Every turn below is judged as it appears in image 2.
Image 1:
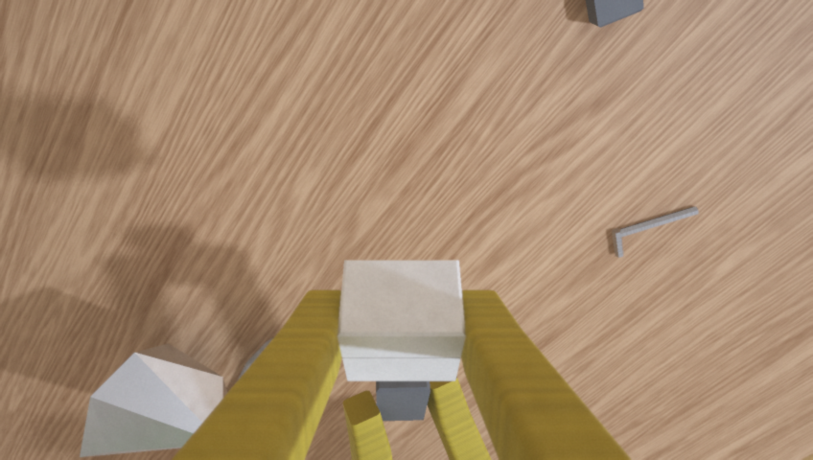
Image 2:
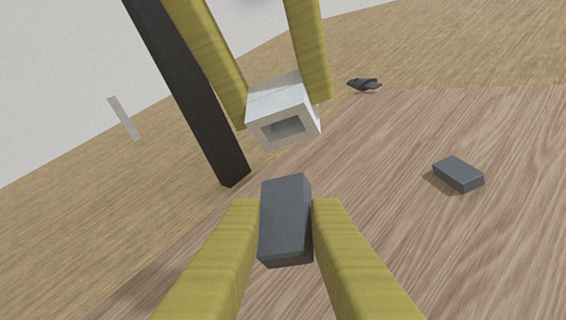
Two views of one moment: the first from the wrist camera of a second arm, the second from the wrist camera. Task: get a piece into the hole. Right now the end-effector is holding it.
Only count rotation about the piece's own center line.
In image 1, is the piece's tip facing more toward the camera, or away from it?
toward
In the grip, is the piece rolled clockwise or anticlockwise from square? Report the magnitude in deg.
anticlockwise, 22°
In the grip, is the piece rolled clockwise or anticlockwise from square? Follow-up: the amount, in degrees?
anticlockwise, 22°
